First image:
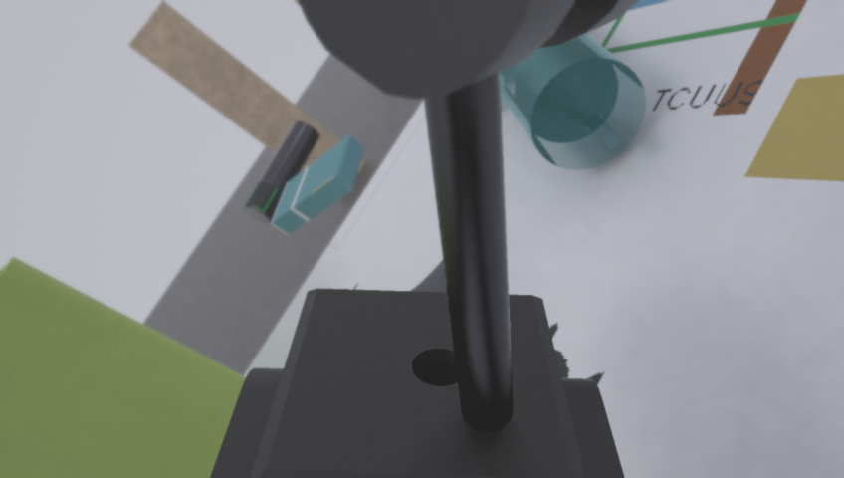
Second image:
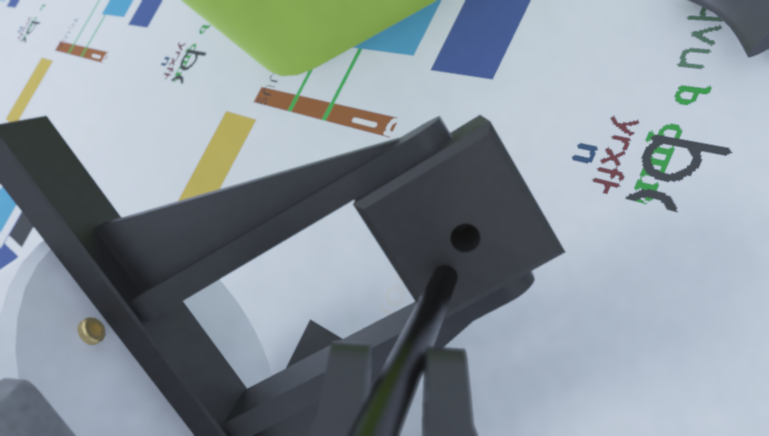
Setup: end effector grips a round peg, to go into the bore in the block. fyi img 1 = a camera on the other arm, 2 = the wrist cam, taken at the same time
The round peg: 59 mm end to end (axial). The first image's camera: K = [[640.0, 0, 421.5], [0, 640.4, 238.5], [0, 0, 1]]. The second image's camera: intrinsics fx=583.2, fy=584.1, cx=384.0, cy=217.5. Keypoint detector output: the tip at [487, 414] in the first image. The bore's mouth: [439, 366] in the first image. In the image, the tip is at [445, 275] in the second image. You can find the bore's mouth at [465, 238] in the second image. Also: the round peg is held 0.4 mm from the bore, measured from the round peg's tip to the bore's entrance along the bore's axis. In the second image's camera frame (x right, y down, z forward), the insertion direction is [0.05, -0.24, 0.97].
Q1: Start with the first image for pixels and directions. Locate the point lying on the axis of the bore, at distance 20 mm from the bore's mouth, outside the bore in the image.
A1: [450, 154]
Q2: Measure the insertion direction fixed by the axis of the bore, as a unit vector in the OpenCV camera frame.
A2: [-0.02, 0.86, 0.51]
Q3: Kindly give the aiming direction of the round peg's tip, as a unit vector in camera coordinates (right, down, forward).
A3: [0.11, 0.78, 0.62]
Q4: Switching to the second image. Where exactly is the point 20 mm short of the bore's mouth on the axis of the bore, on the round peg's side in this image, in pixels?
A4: [479, 281]
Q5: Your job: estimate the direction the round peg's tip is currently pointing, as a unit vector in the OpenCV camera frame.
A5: [0.23, -0.20, 0.95]
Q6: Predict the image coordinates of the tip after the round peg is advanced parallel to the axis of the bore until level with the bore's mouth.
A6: [445, 274]
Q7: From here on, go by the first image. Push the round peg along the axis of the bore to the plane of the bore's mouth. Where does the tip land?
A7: [487, 418]
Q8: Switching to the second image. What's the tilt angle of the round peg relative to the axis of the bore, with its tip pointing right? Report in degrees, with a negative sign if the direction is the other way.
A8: 10
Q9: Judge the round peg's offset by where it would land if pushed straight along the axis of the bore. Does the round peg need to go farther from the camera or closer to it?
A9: Closer to the camera, by 5 mm.
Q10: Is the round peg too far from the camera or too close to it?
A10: Too far from the camera, by 5 mm.
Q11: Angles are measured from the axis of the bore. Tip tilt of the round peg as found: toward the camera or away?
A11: As found, the tip is tilted 5° away from the camera.
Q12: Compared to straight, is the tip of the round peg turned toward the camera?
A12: No
